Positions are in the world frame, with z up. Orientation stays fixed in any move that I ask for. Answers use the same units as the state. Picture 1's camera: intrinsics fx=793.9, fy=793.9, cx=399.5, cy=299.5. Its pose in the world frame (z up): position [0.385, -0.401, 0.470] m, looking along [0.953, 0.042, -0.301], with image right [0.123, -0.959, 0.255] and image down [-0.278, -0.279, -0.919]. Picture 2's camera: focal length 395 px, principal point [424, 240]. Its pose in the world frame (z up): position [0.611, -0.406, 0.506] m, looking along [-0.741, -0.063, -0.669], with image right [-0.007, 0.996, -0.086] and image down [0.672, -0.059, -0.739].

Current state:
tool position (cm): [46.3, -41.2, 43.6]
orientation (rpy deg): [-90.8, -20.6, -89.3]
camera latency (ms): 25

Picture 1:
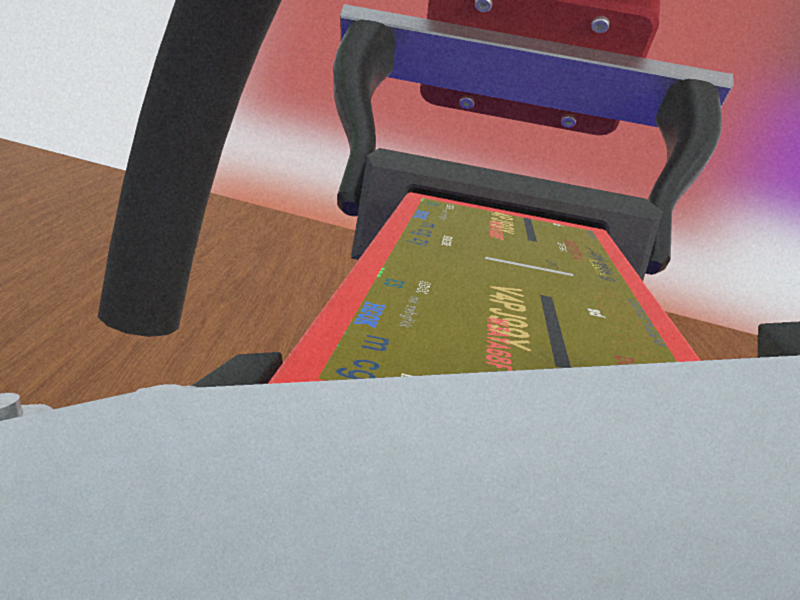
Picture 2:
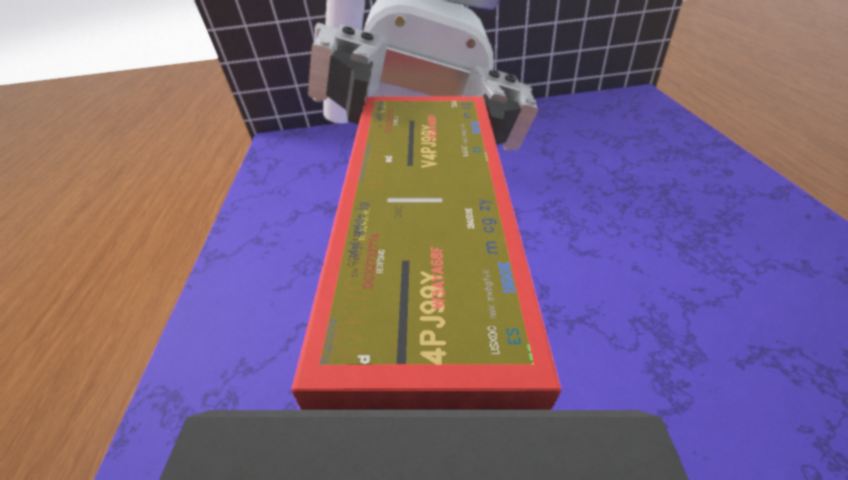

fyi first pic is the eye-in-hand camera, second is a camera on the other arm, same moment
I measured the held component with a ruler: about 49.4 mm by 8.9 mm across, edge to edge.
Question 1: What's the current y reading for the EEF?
-41.2 cm
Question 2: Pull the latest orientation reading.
[-90.8, -20.6, -89.3]
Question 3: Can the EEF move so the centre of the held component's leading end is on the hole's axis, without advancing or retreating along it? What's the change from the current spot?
[0.0, 0.0, 0.0]
